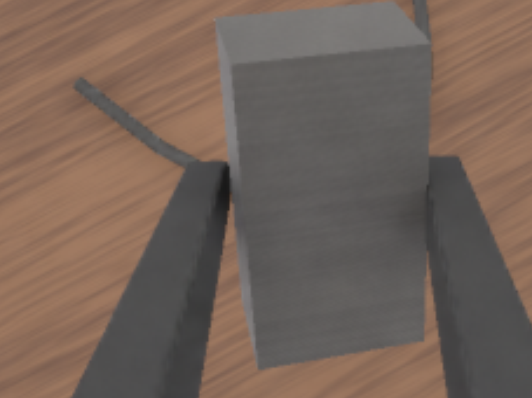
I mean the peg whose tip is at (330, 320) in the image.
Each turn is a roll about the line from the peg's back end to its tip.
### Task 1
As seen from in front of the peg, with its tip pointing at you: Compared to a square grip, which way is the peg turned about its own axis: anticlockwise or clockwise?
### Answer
Clockwise
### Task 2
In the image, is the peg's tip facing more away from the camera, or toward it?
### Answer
Away
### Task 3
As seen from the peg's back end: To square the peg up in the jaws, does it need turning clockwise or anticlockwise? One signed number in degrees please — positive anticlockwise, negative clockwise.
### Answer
-13
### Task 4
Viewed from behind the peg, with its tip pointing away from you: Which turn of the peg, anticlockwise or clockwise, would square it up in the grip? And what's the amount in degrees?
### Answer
13° clockwise
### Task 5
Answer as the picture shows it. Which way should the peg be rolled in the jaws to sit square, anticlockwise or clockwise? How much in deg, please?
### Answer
13° clockwise
